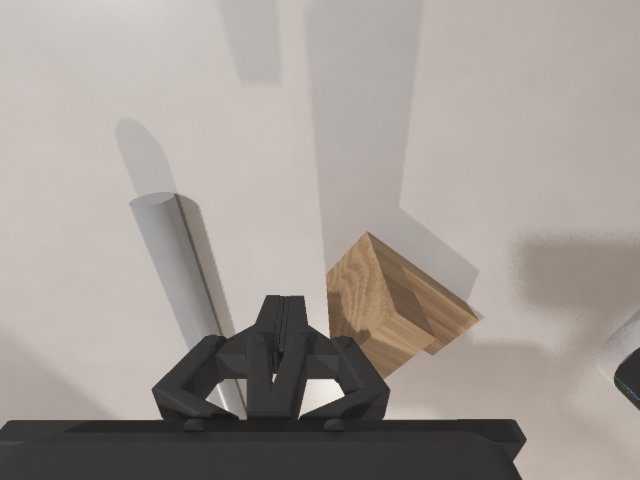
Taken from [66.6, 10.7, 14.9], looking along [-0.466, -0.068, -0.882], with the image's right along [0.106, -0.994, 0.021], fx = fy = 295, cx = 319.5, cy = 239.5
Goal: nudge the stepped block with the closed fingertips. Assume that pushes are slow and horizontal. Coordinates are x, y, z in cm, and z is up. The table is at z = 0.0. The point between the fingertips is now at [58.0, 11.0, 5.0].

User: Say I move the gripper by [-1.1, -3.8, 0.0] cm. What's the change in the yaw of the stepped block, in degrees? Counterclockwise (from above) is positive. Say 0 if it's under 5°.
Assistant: 0

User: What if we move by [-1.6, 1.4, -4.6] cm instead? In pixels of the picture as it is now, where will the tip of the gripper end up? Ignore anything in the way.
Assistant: [266, 272]
